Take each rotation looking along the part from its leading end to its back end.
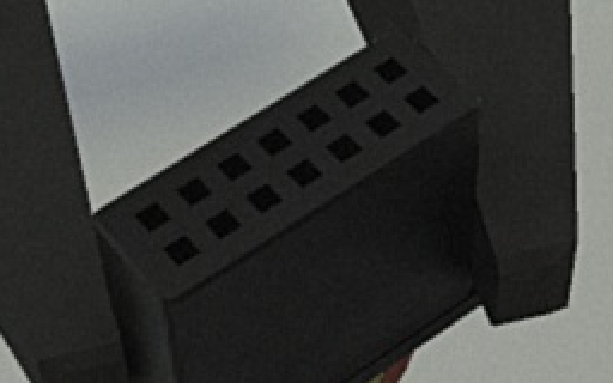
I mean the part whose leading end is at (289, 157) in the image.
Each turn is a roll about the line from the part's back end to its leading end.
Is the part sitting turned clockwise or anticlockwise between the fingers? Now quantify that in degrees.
anticlockwise, 23°
